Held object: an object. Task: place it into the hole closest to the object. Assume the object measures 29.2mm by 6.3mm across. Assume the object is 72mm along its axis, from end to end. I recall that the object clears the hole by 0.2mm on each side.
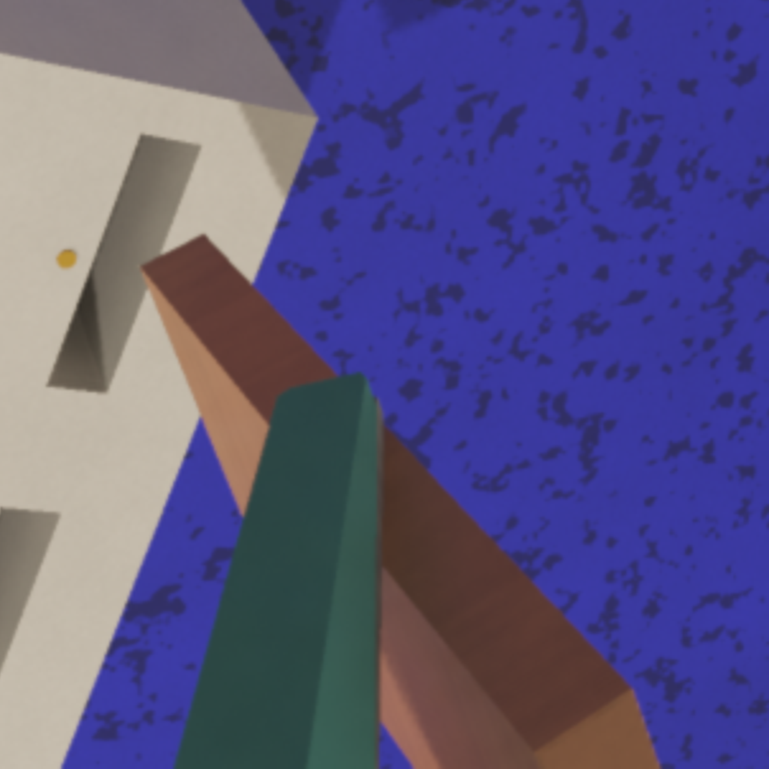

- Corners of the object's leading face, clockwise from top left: x=138, y=265, x=203, y=232, x=309, y=500, x=249, y=535
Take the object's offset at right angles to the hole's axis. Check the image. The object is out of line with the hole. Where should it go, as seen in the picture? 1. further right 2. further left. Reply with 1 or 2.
2
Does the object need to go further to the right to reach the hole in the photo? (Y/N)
N
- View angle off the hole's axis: 35°
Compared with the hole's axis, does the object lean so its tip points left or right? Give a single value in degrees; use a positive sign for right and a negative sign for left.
-7
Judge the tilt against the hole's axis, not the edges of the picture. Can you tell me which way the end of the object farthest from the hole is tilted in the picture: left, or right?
Right
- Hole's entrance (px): x=123, y=266
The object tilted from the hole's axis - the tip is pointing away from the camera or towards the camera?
Away
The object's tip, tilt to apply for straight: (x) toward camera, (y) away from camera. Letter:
x
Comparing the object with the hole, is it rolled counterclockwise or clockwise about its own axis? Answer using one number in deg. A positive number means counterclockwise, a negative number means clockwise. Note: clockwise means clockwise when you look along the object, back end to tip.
+38
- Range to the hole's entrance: 20.0 cm
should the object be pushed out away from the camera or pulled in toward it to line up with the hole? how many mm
pushed out away from the camera, 2.4 mm
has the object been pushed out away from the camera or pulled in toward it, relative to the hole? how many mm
pulled in toward the camera, 2.4 mm
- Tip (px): x=226, y=386
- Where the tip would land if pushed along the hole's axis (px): x=156, y=229
